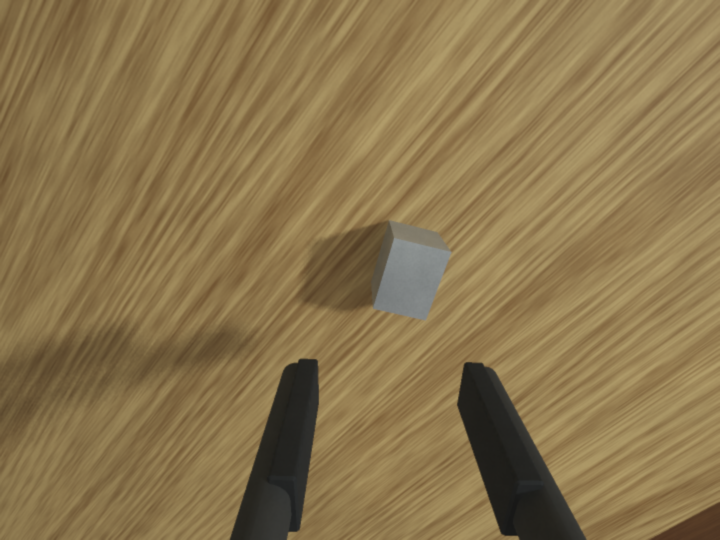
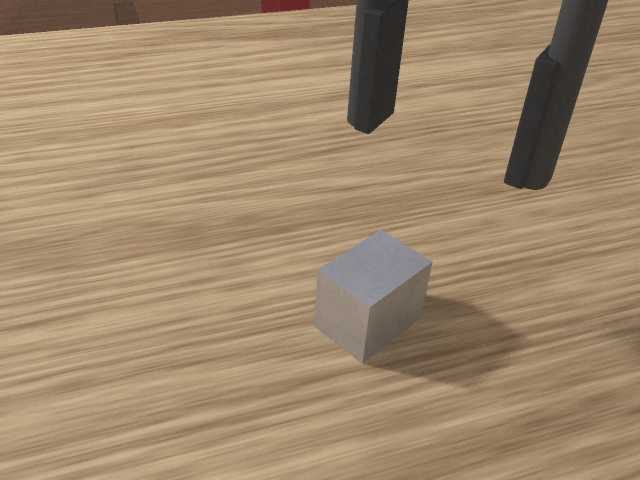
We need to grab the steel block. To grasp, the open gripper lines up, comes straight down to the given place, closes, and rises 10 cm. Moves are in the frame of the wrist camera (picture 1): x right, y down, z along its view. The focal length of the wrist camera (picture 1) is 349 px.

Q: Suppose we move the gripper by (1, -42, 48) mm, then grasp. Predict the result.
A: A finger hits the steel block on the way in.

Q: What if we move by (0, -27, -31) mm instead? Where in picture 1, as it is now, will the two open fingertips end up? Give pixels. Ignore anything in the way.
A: (300, 297) and (504, 301)

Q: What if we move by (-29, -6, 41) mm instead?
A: (260, 334) and (361, 336)

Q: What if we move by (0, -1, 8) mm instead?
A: (321, 371) and (452, 374)

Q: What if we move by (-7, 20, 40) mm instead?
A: (312, 399) and (413, 401)

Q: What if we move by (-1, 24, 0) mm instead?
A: (315, 463) and (456, 466)

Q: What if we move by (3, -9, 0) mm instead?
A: (328, 350) and (469, 353)

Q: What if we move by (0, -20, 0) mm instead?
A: (318, 312) and (459, 315)
